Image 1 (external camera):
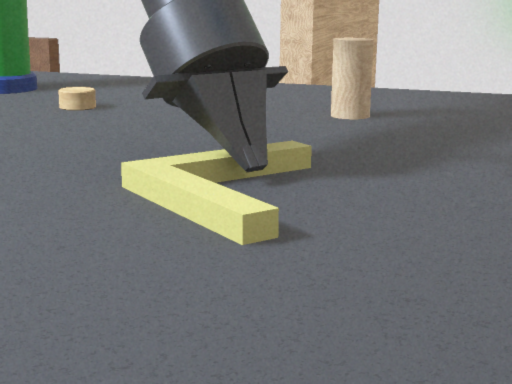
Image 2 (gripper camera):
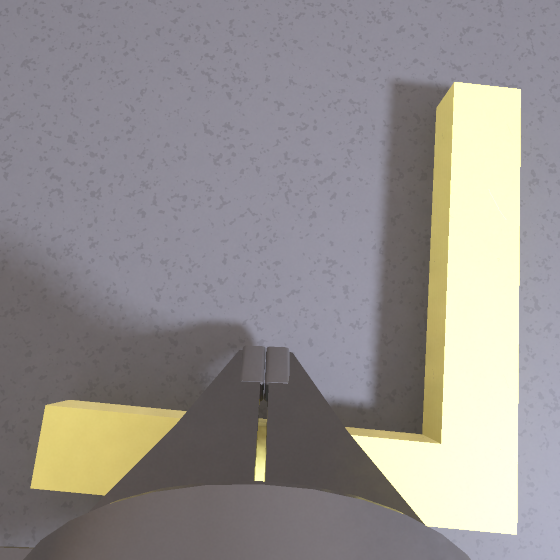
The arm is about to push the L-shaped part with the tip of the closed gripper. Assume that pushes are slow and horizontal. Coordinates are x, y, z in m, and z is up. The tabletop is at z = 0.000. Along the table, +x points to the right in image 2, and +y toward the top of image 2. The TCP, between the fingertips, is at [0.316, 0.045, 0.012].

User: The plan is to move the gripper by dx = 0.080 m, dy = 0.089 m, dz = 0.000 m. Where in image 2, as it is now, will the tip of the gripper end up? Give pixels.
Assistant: [486, 105]

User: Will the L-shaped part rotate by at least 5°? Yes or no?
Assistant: Yes
